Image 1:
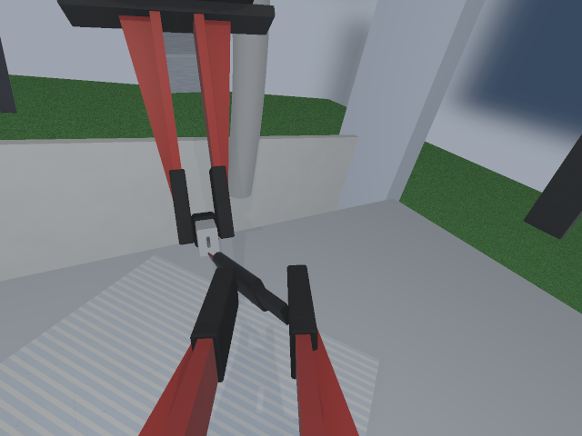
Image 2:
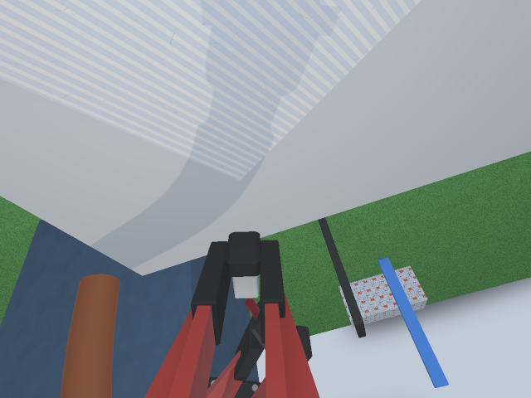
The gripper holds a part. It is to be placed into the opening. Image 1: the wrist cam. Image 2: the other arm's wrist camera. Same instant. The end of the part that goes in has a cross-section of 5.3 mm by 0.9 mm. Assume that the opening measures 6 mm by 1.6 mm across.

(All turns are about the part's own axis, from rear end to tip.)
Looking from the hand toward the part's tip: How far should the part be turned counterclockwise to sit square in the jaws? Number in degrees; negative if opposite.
-22
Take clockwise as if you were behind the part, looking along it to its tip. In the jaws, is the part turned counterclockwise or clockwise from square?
Counterclockwise
